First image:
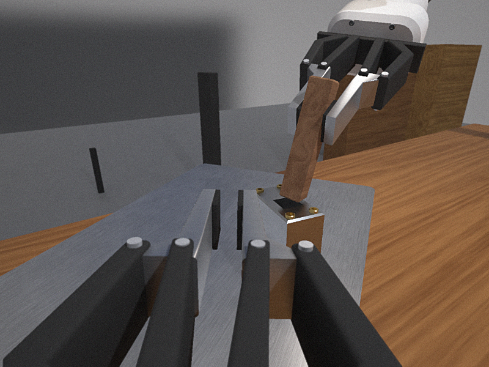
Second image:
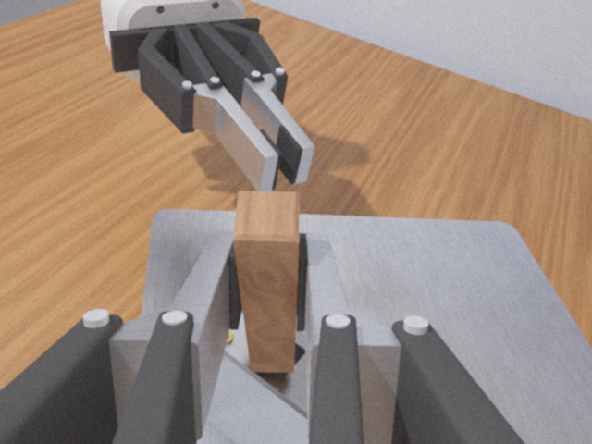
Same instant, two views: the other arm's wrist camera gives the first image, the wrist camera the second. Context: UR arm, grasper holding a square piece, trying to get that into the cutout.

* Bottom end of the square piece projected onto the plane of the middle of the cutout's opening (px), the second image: [272, 358]
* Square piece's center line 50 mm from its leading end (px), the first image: [310, 132]
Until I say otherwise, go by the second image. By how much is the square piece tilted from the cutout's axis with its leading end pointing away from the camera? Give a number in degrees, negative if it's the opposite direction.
11.1
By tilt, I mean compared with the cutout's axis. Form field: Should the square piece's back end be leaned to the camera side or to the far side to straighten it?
The back end should be leaned 11.1° to the far side.
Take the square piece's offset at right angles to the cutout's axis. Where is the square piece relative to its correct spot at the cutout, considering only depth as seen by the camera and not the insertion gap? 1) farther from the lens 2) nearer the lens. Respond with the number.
2
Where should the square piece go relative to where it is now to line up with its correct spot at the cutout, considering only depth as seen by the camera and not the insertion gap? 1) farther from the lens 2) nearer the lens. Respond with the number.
1
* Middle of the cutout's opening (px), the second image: [278, 352]
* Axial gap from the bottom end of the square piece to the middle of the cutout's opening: 3.9 mm
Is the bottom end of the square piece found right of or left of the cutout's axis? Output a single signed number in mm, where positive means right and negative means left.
-2.1
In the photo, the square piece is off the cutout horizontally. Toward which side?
The left side
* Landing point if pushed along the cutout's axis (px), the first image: [292, 201]
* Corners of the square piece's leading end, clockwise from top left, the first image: [280, 195], [288, 192], [304, 198], [298, 202]
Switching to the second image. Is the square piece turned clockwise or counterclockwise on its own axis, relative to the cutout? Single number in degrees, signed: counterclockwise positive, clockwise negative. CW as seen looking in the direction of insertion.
35.6
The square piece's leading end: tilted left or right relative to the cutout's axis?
Right
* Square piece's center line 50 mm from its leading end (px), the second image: [270, 287]
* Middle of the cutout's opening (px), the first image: [287, 202]
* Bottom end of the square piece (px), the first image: [292, 197]
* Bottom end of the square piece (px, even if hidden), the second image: [273, 353]
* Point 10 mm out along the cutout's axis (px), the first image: [288, 190]
